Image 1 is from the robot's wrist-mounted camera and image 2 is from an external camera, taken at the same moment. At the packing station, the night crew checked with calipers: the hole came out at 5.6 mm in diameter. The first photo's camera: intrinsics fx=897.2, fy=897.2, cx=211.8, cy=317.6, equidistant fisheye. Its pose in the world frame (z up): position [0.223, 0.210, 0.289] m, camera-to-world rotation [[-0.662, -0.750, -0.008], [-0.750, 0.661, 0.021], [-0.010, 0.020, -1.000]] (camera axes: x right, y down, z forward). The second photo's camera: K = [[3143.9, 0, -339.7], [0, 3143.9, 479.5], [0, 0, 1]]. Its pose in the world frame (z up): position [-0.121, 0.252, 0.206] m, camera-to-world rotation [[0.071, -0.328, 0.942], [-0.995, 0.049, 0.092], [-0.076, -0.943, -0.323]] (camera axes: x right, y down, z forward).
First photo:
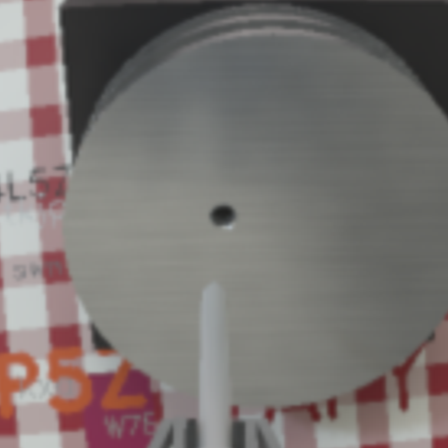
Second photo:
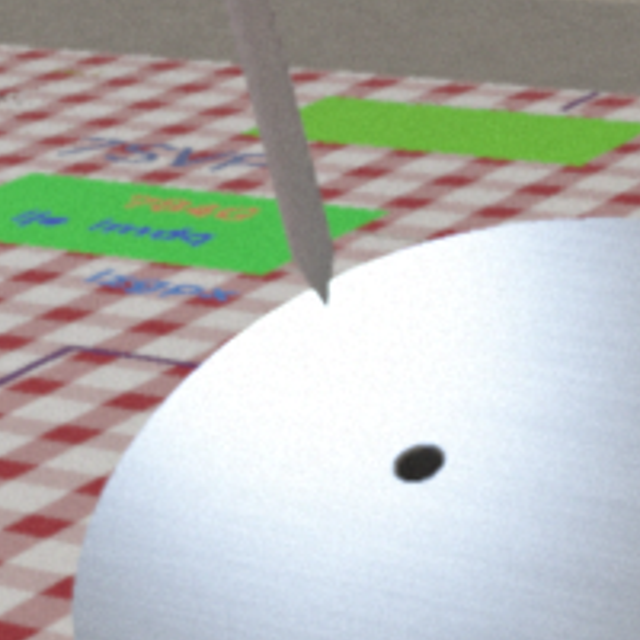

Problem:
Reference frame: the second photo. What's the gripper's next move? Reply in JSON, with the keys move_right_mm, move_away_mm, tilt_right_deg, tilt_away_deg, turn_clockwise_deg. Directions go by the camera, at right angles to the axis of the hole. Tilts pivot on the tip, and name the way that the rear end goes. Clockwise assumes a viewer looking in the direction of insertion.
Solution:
{"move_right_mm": 3.0, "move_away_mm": -0.3, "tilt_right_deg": -6, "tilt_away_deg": -7, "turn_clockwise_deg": 0}
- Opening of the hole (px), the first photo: [223, 217]
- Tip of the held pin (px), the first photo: [214, 283]
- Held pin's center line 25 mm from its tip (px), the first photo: [214, 331]
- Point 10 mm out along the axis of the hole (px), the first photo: [223, 236]
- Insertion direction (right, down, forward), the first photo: [-0.01, -0.53, 0.85]
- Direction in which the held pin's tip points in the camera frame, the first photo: [0.00, -0.38, 0.92]
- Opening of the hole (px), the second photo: [418, 463]
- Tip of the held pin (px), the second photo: [326, 305]
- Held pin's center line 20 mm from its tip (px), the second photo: [288, 159]
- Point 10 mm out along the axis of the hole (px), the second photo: [395, 405]
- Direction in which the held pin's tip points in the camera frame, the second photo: [0.32, 0.78, 0.54]
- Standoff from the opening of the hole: 28 mm
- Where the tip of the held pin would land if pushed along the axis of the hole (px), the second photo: [394, 470]
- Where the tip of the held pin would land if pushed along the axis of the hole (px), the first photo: [213, 224]
